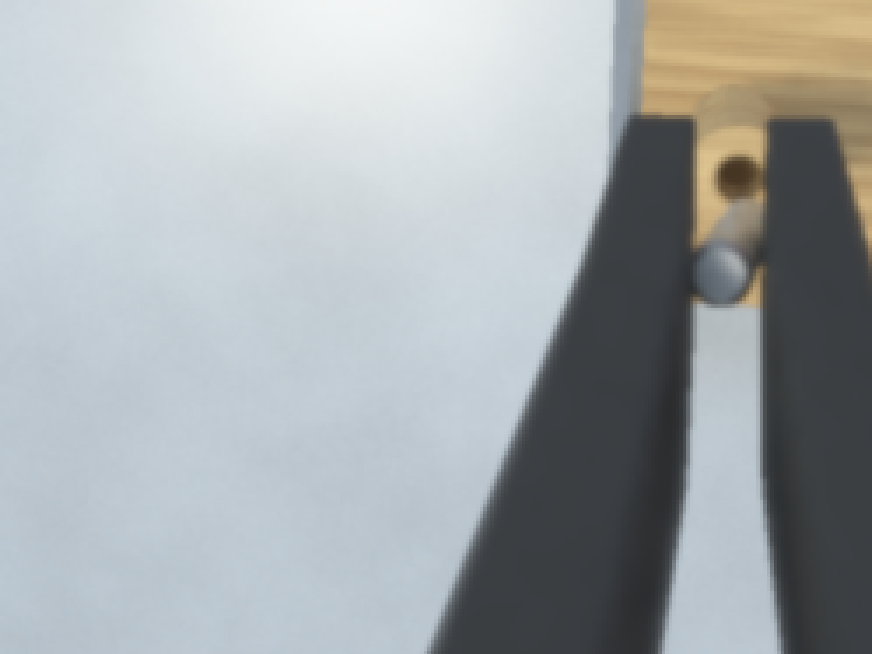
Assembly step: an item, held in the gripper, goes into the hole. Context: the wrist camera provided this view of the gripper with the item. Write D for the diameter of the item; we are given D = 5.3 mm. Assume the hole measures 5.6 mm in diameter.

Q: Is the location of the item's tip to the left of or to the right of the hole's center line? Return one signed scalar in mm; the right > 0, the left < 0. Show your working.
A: Leading end at [748, 224], hole at [740, 180]
Gap along the axis ≈ 22.1 mm
Pushed straight in, it lands at [743, 187]
Its miss has a component of 3.3 px to the right
Scale that way ≈ 8.85 px/mm
Offset = 3.3 / 8.85 = 0.4 mm
Final answer: 0.4
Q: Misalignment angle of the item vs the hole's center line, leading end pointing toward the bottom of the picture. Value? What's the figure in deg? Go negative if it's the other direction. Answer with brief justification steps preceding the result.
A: Leading end at [748, 224]
30 mm back along its center line: [731, 254]
If it were straight, that would be at [757, 290]
The difference has a component of 35.5 px toward the top of the picture
At about 11.58 px/mm, that's 35.5 / 11.58 = 3.1 mm
Its back end leans asin(3.1 / 30) = 6° that way, so its leading end points toward the bottom of the picture
Final answer: 6
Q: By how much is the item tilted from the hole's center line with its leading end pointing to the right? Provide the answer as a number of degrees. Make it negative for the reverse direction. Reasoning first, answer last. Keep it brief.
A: Leading end at [748, 224]
30 mm back along its center line: [731, 254]
If it were straight, that would be at [757, 290]
The difference has a component of 26.0 px to the left
At about 11.87 px/mm, that's 26.0 / 11.87 = 2.2 mm
Its back end leans asin(2.2 / 30) = 4° that way, so its leading end points to the right
Final answer: 4
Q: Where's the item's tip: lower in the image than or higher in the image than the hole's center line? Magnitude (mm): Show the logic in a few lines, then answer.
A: Leading end at [748, 224], hole at [740, 180]
Gap along the axis ≈ 22.1 mm
Pushed straight in, it lands at [743, 187]
Its miss has a component of 6.8 px toward the bottom of the picture
Scale that way ≈ 8.72 px/mm
Offset = 6.8 / 8.72 = 0.8 mm
Final answer: Lower, 0.8 mm
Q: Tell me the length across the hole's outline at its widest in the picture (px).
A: 49 px
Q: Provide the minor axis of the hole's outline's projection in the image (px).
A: 48 px
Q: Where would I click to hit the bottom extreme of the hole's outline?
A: [740, 204]
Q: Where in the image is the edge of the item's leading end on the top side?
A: [748, 204]
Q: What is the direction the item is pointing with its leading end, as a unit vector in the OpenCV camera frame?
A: [0.04, -0.08, 1.00]
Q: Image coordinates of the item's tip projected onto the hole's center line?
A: [744, 216]
